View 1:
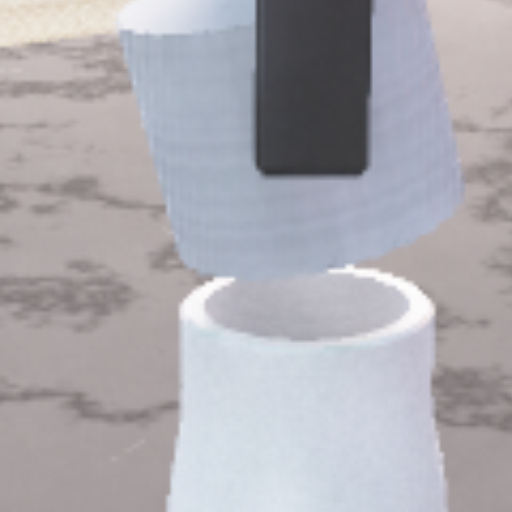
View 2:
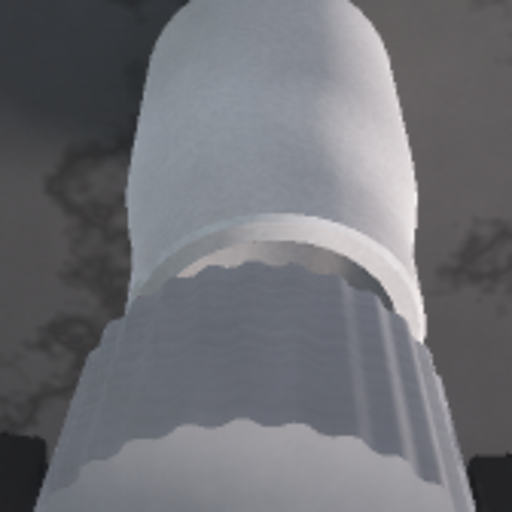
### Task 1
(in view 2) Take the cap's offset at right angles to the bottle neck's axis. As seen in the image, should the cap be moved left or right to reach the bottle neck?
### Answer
Right
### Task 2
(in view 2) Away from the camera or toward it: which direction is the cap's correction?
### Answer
Toward the camera.
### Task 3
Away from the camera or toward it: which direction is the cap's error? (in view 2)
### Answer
Away from the camera.
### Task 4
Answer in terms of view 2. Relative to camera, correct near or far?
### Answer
Near
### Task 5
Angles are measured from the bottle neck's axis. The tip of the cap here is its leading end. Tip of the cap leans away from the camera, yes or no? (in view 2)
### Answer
Yes
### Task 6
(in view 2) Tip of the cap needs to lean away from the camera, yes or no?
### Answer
No
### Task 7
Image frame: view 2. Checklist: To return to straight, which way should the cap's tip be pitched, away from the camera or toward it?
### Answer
The tip should be pitched 13° toward the camera.
